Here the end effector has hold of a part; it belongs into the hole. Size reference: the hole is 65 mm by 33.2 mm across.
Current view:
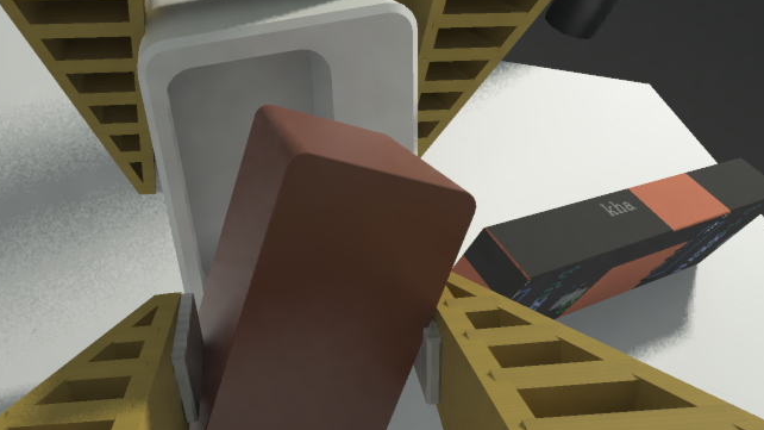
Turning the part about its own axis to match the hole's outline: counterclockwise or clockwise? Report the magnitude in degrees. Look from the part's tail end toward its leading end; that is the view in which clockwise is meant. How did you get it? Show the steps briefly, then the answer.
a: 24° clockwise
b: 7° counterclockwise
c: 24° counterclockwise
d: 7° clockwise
Across its leading end, its midline runs from [215, 251] to [346, 279]
Matched to the hole, that would run from [214, 278] to [349, 253]
So it's rolled about 24° clockwise
Answer: c
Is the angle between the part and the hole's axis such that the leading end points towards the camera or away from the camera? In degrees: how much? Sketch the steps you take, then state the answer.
If it were straight, the part would be seen about 36° from end-on
It's seen about 28° from end-on
Its tail end leans 36 - 28 = 8° towards the camera, so its leading end points away from the camera
Answer: away, 8°
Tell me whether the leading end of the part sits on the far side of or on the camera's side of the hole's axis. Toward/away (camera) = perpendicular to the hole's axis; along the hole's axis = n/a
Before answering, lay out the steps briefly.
Leading end at [282, 265], hole at [264, 204]
Gap along the axis ≈ 20.7 mm
Pushed straight in, it lands at [263, 211]
Its miss has a component of 7.1 px away from the camera
Scale that way ≈ 3.97 px/mm
Offset = 7.1 / 3.97 = 1.8 mm
Answer: far side
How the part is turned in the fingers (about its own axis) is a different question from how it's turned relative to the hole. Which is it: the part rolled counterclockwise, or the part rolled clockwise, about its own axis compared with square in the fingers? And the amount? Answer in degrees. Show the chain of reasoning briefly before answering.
Across its leading end, its midline runs from [215, 251] to [346, 279]
Square in the fingers, that would run from [213, 276] to [349, 255]
So it's rolled about 23° clockwise
Answer: clockwise, 23°
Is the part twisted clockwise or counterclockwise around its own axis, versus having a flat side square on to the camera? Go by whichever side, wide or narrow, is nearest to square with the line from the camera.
clockwise
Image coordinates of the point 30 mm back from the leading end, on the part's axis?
[317, 361]
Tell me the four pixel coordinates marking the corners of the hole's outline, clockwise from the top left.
[159, 73], [329, 44], [346, 307], [211, 333]
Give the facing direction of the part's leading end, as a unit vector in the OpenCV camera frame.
[-0.08, -0.30, 0.95]
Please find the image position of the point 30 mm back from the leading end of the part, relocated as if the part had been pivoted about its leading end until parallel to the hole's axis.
[322, 386]
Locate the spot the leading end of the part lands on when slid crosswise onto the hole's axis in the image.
[282, 257]
